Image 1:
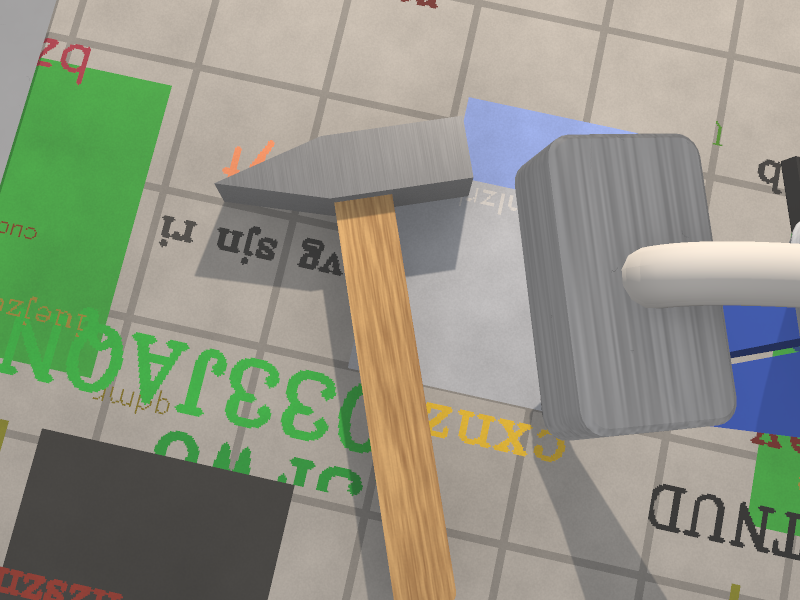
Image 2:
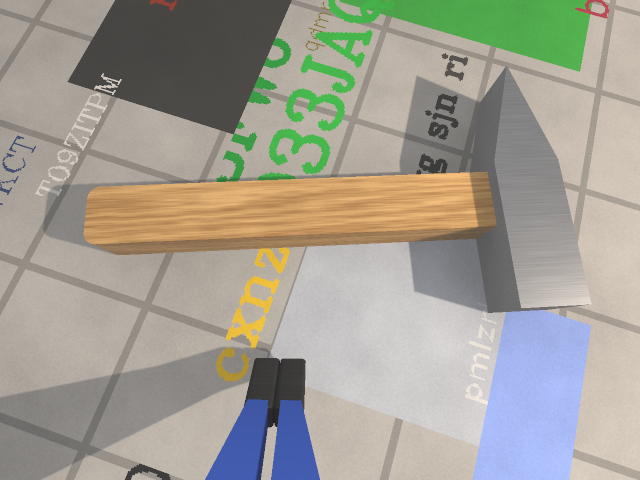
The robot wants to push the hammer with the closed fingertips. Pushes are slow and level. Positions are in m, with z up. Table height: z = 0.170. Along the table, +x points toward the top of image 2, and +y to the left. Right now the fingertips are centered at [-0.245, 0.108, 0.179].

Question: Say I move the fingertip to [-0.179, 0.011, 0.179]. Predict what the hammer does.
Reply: It slides along with almost no turn.

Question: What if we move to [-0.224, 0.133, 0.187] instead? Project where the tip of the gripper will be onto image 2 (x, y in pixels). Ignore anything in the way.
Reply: [209, 308]

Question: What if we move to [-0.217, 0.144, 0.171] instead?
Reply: [194, 292]

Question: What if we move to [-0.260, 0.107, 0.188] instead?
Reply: [278, 417]
